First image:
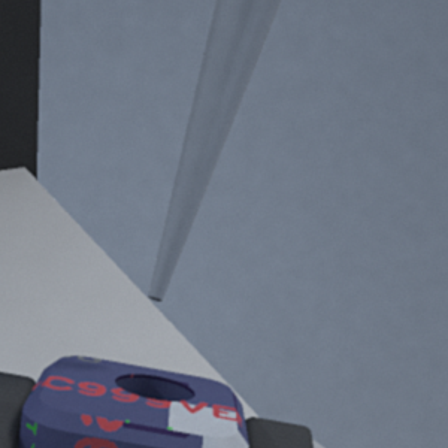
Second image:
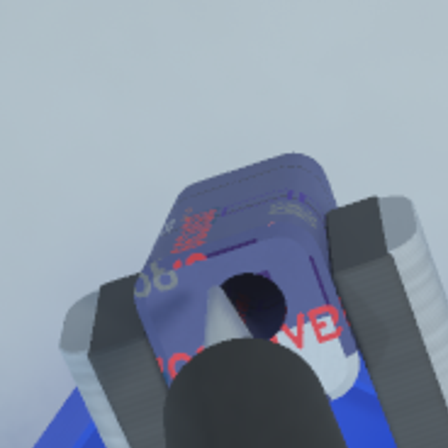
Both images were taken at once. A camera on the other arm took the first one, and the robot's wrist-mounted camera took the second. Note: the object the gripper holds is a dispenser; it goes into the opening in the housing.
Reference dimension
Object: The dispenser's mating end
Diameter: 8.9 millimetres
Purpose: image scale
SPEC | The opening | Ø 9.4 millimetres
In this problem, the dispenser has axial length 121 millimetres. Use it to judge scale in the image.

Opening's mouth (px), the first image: (155, 387)
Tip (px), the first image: (155, 298)
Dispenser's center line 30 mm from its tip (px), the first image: (239, 29)
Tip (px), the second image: (215, 293)
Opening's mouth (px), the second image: (249, 309)
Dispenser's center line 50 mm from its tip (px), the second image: (245, 413)
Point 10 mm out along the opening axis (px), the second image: (244, 330)
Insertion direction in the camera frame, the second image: [-0.12, -0.30, 0.95]
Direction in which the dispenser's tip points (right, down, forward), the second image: [-0.25, -0.28, 0.93]
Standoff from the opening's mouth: 9.0 mm
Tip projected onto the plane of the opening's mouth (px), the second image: (220, 275)
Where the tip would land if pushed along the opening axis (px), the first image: (142, 372)

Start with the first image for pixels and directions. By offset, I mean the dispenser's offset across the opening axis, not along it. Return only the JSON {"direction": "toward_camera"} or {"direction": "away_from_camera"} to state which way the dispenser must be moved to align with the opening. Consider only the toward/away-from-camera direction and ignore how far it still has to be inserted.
{"direction": "toward_camera"}

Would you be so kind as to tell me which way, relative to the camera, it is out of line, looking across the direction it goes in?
Away from the camera

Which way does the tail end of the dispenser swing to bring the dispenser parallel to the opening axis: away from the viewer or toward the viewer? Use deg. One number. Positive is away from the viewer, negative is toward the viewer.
1

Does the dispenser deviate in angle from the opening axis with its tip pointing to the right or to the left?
Left

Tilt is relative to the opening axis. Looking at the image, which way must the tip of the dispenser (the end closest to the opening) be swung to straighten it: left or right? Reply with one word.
right

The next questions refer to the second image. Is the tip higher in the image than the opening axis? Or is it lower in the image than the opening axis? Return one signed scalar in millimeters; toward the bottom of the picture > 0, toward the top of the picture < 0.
-4.5

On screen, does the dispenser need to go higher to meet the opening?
No
